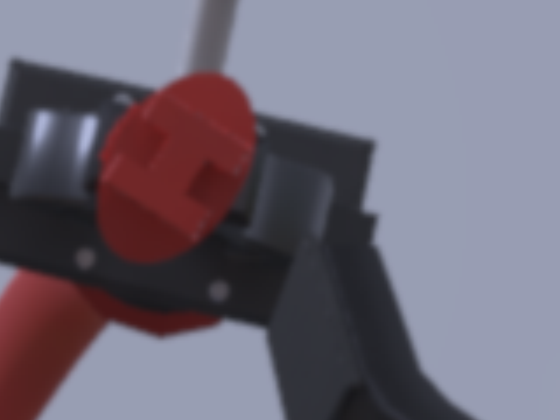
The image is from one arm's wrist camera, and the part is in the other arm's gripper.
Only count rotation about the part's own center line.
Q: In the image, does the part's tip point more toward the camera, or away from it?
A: Toward
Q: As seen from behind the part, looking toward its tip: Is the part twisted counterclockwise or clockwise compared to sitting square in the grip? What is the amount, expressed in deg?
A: Counterclockwise, 19.5°
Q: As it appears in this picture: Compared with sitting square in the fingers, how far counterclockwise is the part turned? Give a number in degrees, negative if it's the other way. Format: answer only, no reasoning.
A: -19.5
